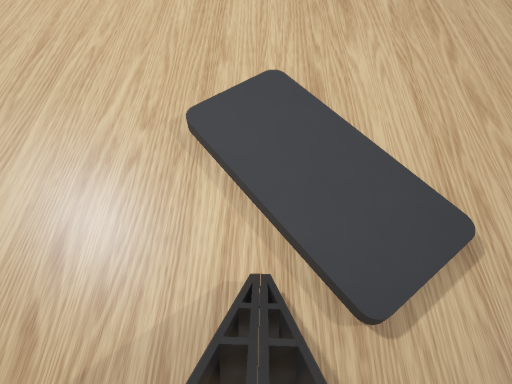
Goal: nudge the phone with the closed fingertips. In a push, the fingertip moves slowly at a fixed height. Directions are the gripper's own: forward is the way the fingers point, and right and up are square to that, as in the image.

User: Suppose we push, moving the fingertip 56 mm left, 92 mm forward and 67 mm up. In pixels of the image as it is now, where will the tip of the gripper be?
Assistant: (179, 111)

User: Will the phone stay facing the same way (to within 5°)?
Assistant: Yes.

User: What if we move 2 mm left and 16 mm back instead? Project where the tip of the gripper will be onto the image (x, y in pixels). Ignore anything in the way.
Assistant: (254, 306)
